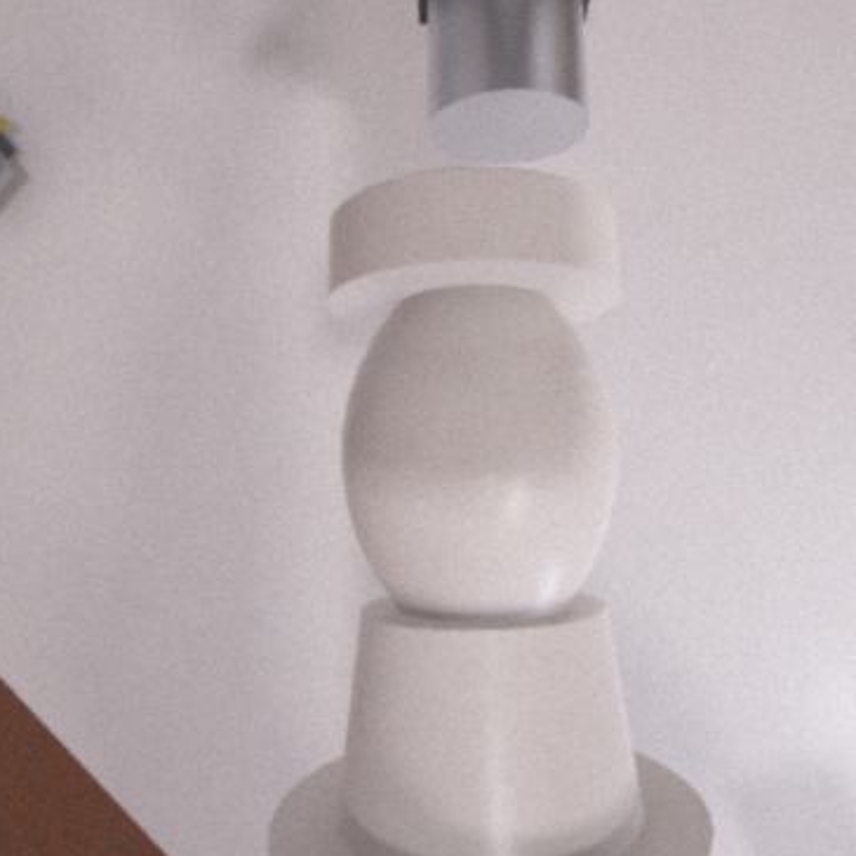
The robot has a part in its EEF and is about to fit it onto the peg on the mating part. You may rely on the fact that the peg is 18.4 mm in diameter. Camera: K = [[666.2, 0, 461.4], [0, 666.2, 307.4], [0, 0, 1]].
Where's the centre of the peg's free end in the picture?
[508, 131]
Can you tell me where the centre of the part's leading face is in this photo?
[471, 229]
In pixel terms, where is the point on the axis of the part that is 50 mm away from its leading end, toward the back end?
[488, 775]
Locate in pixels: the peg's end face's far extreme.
[507, 164]
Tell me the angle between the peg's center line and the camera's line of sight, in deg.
64°
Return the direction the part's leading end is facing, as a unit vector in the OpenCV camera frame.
[-0.02, -0.97, 0.25]
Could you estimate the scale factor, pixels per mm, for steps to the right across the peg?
8.7
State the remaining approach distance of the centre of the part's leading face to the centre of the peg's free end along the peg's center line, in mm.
13.1 mm
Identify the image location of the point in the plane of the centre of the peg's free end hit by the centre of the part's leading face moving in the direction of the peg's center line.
[468, 114]
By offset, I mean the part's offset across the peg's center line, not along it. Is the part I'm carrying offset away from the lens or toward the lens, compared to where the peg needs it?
It's offset toward the lens.
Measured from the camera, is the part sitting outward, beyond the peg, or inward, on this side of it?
Inward
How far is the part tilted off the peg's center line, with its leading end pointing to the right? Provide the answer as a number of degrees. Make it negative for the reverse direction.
-1
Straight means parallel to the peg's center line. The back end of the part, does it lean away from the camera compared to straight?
No
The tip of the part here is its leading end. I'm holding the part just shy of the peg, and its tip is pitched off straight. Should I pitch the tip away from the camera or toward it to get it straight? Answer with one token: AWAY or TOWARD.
TOWARD
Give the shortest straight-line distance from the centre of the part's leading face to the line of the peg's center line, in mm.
6.2 mm
